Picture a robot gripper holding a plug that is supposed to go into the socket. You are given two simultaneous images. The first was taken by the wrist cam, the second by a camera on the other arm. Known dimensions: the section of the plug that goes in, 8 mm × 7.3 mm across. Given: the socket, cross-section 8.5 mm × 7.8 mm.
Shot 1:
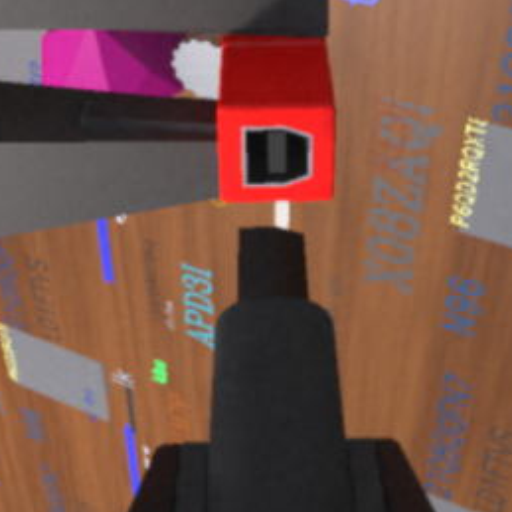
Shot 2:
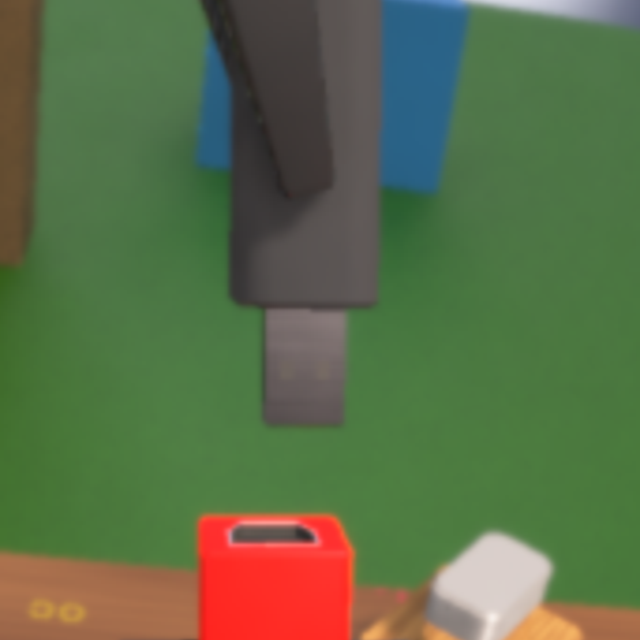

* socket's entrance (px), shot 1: [277, 156]
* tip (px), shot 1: [271, 251]
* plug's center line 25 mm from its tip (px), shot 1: [278, 484]
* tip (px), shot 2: [300, 420]
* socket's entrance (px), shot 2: [271, 533]
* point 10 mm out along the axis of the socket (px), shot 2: [273, 440]
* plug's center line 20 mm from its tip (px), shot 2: [303, 225]
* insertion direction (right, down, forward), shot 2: [0.00, 0.97, 0.25]
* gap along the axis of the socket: 12.4 mm
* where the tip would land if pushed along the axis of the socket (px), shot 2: [298, 536]
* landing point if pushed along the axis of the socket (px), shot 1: [269, 173]

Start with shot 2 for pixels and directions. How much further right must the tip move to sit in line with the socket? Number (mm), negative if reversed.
-2.8

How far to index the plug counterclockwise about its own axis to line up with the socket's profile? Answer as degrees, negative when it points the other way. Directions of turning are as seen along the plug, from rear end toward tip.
0

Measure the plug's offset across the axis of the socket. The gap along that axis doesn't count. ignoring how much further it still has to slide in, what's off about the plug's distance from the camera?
it's too close

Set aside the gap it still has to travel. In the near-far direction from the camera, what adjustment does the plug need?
Move it farther from the camera.

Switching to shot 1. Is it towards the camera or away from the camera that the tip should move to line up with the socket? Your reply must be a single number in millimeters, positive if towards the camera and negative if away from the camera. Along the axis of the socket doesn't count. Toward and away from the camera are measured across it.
2.7
